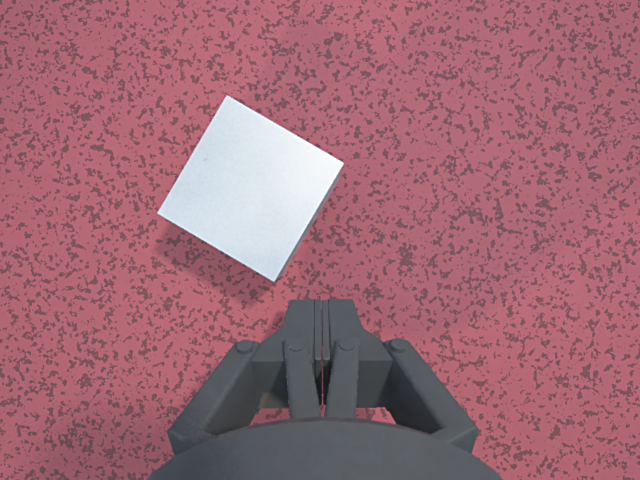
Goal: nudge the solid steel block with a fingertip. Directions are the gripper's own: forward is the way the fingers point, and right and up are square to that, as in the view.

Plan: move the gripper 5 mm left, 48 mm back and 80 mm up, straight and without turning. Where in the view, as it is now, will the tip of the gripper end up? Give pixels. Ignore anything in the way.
[289, 137]

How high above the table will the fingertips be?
92 mm

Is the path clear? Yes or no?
Yes
